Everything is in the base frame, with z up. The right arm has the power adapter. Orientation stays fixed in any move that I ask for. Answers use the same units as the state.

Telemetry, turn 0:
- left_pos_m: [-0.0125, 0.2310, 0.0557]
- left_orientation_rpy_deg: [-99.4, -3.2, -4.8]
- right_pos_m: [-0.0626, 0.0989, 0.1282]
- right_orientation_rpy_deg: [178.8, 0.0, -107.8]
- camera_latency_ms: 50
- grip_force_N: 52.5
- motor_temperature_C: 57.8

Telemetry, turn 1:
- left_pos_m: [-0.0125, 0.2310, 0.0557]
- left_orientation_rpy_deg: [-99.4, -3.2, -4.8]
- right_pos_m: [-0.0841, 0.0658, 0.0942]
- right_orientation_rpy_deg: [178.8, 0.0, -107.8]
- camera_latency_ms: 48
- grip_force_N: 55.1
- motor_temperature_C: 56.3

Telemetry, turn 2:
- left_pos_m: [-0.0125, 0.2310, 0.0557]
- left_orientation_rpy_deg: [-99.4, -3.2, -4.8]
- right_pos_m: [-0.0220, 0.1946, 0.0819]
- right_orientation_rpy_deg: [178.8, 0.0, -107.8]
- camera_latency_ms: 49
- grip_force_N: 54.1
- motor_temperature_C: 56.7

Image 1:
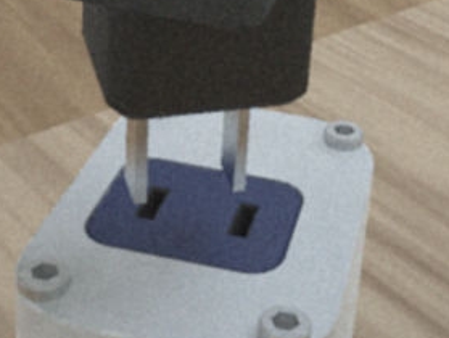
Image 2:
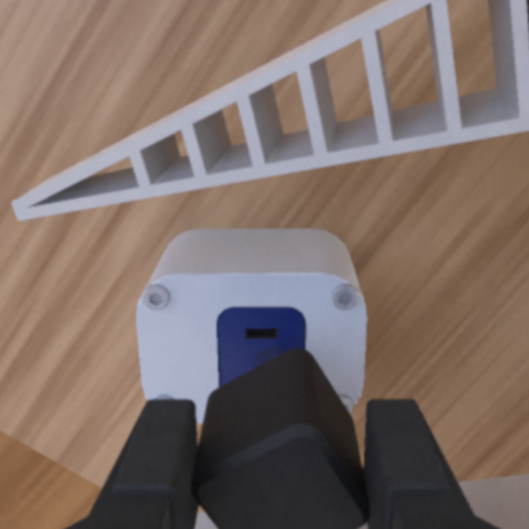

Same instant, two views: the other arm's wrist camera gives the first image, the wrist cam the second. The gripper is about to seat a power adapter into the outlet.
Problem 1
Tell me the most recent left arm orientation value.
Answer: [-99.4, -3.2, -4.8]

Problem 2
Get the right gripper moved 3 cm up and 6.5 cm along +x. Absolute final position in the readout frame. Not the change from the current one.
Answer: [0.0430, 0.1946, 0.1119]

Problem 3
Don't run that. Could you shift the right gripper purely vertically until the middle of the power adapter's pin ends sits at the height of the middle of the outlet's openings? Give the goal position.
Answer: [-0.0220, 0.1946, 0.0750]
